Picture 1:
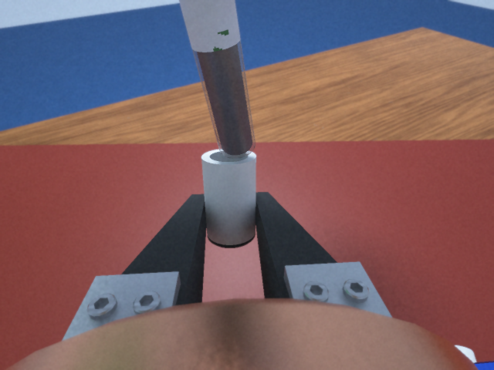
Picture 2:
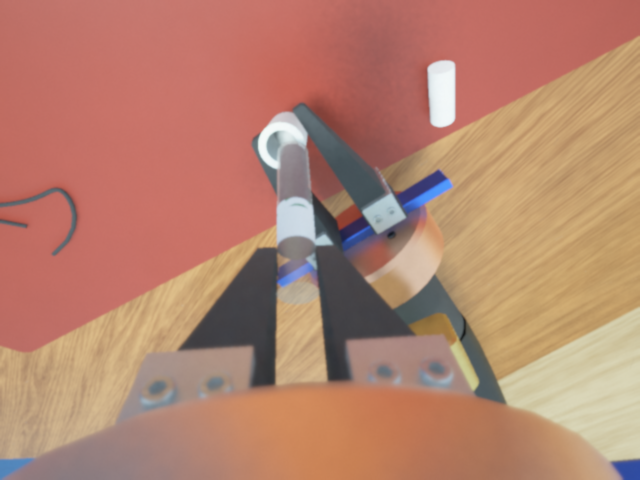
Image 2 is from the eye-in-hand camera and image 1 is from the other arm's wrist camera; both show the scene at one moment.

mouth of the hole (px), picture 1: [229, 155]
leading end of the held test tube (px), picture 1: [237, 148]
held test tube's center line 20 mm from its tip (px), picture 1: [227, 96]
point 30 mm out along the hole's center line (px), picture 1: [226, 69]
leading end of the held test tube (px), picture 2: [292, 152]
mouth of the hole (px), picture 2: [282, 146]
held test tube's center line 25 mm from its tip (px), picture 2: [294, 191]
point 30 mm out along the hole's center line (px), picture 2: [274, 165]
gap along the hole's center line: 4 mm
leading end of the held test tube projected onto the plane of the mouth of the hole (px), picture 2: [293, 149]
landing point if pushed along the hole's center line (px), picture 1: [238, 158]

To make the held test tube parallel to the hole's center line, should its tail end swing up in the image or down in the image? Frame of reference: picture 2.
up

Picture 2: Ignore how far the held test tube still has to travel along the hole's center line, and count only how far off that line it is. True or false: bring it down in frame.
False

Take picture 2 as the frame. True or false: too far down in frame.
True

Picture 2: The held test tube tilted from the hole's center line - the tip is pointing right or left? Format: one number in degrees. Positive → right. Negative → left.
-4

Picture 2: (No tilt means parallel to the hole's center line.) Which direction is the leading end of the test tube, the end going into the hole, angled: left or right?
left

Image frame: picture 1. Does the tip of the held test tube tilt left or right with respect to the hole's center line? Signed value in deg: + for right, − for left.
+9

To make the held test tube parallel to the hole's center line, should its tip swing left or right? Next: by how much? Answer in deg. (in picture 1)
9 deg left
